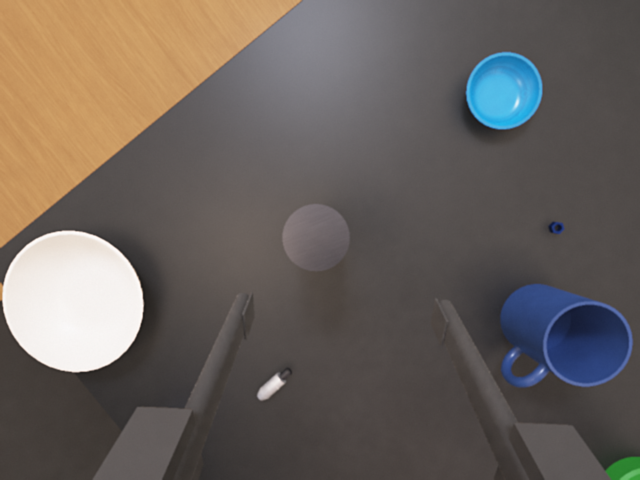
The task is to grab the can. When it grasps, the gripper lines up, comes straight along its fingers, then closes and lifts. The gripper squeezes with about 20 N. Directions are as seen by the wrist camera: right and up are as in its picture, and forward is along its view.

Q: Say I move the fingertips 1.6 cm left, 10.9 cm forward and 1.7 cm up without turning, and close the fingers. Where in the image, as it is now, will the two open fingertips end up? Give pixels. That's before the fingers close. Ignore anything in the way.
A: [260, 261] and [371, 264]

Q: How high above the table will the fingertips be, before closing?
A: 10.7 cm

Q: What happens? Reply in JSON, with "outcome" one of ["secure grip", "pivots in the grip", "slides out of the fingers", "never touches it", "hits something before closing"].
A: {"outcome": "slides out of the fingers"}
